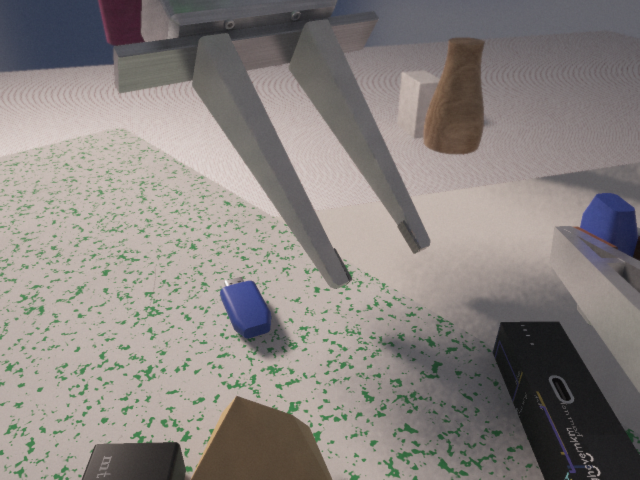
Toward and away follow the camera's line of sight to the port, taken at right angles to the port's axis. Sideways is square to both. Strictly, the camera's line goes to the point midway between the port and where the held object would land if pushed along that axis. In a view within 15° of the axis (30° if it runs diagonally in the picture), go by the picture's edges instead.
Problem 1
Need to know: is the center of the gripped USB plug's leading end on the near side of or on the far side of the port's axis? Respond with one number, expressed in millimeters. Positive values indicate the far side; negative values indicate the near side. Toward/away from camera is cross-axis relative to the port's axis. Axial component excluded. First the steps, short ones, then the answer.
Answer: Leading end at [586, 316], port at [561, 389]
Gap along the axis ≈ 31.1 mm
Pushed straight in, it lands at [556, 394]
Its miss has a component of 6.7 px to the near side
Scale that way ≈ 2.3 px/mm
Offset = 6.7 / 2.3 = 2.9 mm
Final answer: -2.9
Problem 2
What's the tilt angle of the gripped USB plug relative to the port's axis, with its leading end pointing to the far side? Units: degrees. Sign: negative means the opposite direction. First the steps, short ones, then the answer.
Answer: If it were straight, the gripped USB plug would be seen about 54° from end-on
It's seen about 56° from end-on
Its back end leans 56 - 54 = 2° to the far side, so its leading end points to the near side
Final answer: -2
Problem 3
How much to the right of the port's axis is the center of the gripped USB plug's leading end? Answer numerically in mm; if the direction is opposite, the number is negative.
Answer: -0.7
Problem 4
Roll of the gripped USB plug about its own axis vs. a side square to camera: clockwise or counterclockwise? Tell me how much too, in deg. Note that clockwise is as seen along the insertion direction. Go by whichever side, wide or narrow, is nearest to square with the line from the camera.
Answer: Counterclockwise, 32 degrees
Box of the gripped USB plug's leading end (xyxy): [576, 307, 597, 326]
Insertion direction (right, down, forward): [0.00, 0.84, 0.55]
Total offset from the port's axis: 3.0 mm
